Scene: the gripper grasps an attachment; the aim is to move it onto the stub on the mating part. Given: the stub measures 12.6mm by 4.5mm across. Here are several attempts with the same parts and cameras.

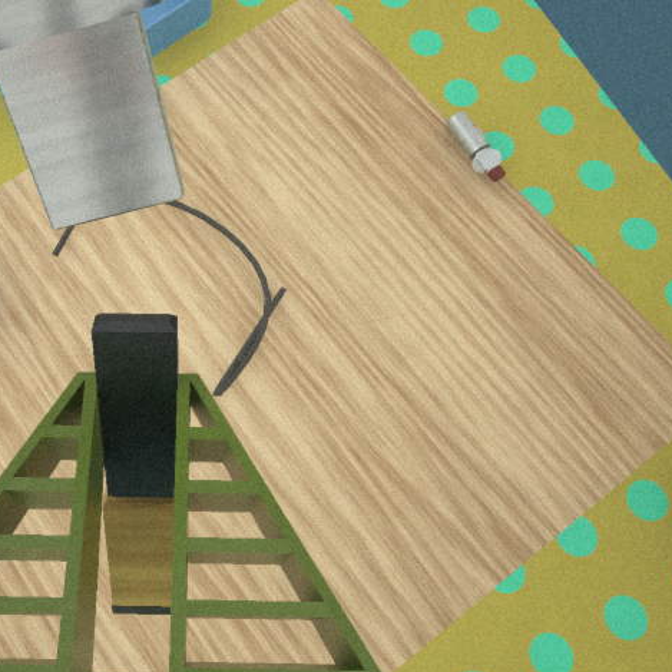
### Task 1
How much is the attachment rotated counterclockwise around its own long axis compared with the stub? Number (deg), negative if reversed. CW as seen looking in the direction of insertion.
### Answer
4
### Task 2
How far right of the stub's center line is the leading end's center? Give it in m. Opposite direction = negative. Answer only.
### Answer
-0.0012
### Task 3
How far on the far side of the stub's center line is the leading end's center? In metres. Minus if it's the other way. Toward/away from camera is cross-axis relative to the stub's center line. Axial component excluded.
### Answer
-0.0048

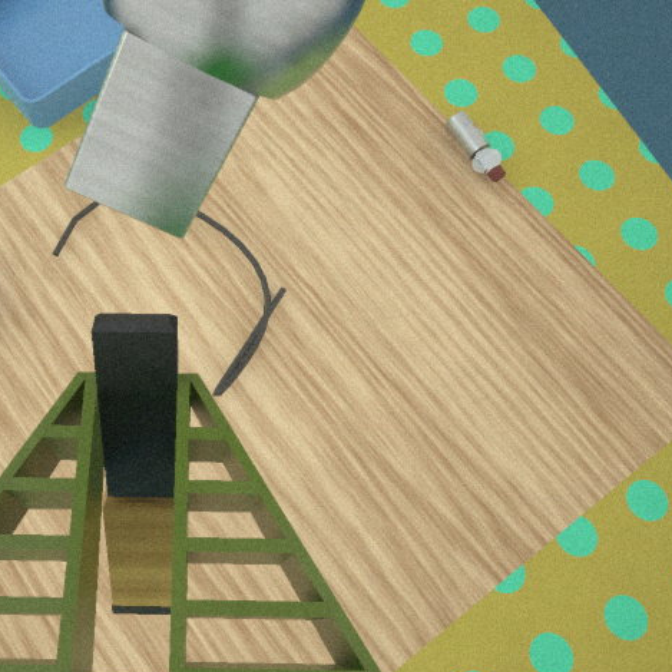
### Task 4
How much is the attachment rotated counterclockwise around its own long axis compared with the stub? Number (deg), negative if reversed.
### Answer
-1
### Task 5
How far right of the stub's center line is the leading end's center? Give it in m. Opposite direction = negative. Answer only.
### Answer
0.0000
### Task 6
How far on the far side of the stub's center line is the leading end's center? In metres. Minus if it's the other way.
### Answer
0.0000

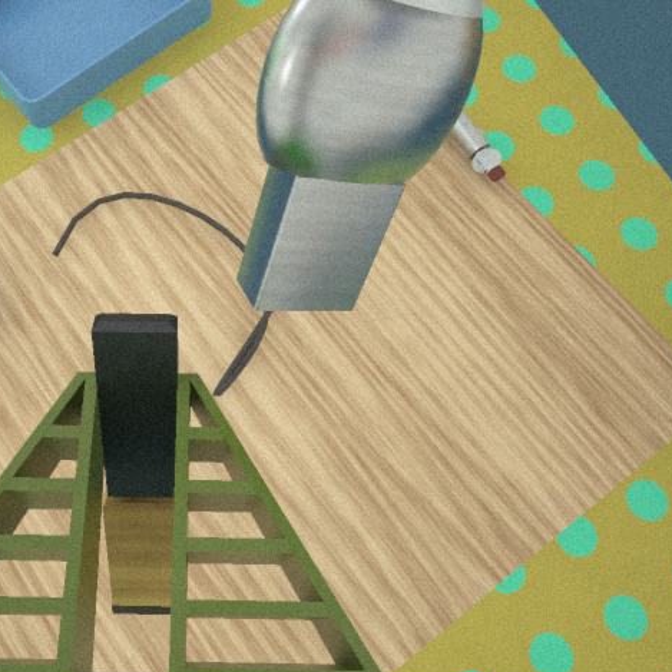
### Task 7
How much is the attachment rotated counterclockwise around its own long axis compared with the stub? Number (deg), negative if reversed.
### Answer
18
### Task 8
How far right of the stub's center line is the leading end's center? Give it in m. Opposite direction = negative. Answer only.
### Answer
0.0238
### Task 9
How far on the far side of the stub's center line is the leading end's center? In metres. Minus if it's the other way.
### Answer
0.0042
